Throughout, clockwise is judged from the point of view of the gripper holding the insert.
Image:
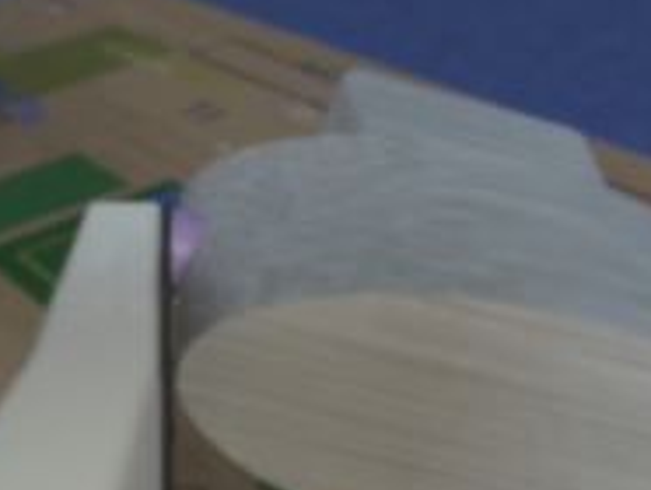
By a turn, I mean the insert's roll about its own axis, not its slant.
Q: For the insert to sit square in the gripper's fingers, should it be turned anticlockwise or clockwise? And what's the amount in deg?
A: anticlockwise, 17°

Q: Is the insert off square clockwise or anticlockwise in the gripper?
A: clockwise

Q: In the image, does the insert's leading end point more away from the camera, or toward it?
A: away
